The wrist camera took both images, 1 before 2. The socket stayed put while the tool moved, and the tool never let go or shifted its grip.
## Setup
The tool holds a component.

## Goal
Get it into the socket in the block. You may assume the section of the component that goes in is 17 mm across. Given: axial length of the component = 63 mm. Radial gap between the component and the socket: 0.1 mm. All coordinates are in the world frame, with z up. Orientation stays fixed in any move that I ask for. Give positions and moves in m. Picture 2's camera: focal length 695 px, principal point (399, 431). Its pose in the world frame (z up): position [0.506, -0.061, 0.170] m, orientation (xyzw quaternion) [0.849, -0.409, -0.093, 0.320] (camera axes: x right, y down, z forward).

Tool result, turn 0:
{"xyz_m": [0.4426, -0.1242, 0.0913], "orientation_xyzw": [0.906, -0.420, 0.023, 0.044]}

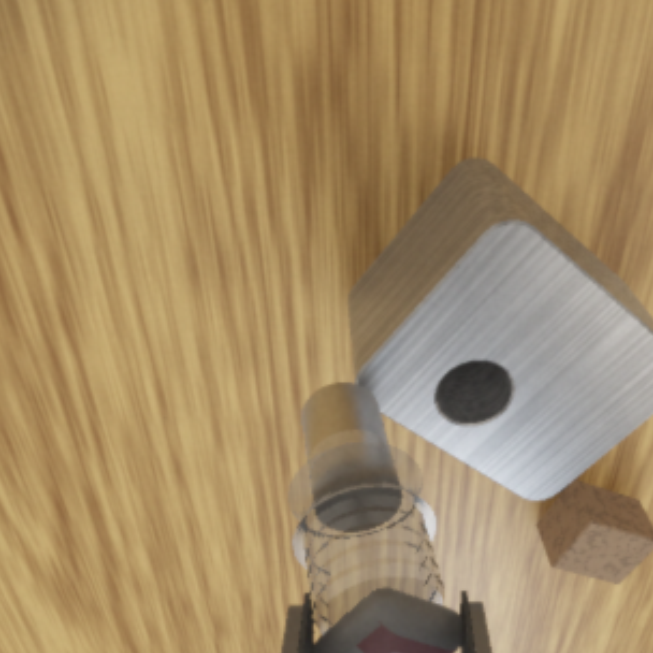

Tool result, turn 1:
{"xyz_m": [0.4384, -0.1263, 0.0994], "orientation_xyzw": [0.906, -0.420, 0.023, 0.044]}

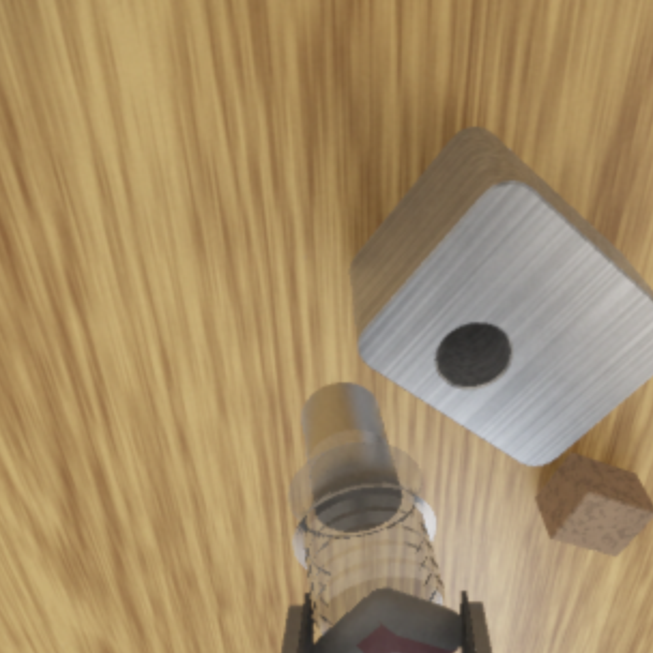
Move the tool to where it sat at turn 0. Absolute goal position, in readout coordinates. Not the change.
[0.4426, -0.1242, 0.0913]
